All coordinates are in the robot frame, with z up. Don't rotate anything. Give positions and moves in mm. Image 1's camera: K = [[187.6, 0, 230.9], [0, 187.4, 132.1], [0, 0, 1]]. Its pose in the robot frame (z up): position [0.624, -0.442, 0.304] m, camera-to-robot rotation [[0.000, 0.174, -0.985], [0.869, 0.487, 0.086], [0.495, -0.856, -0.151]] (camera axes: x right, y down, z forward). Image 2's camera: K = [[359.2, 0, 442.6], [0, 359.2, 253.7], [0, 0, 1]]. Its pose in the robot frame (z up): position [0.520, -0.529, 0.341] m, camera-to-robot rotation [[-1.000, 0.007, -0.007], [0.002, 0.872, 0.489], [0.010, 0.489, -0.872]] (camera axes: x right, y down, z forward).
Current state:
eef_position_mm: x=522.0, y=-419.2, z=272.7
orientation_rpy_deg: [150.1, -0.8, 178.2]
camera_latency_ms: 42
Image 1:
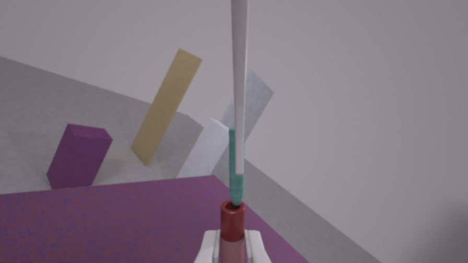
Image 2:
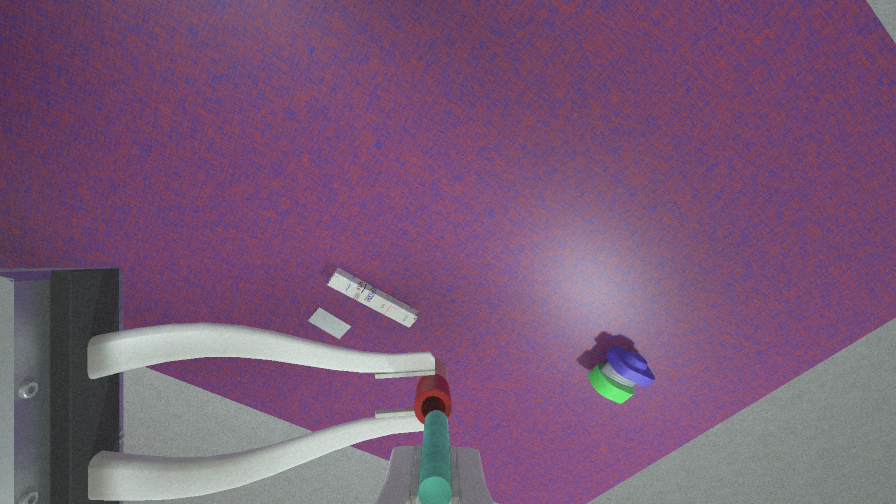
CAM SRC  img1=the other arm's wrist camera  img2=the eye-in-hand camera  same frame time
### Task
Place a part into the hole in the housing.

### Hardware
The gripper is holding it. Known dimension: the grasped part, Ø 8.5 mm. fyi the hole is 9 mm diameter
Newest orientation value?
[150.1, -0.8, 178.2]
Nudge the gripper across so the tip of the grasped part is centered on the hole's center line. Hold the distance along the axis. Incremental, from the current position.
x=1.2, y=-2.1, z=-1.1
